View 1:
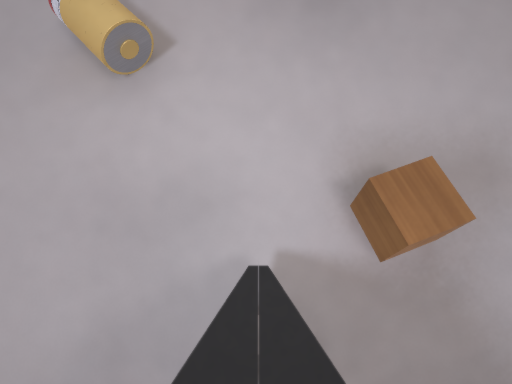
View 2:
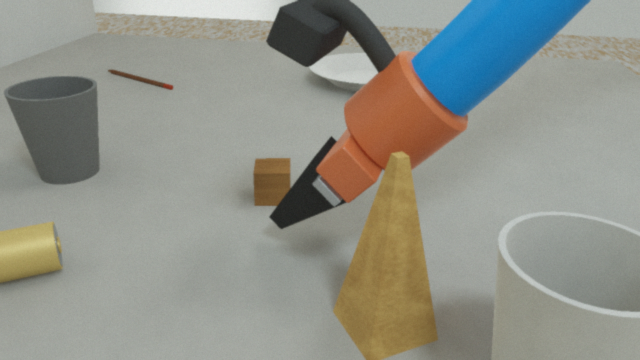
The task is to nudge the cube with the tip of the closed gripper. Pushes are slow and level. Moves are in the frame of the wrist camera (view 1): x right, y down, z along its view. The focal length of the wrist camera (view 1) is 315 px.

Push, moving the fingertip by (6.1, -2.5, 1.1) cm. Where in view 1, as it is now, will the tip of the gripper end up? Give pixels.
(399, 213)

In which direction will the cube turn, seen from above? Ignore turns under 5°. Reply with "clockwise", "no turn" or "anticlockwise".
no turn
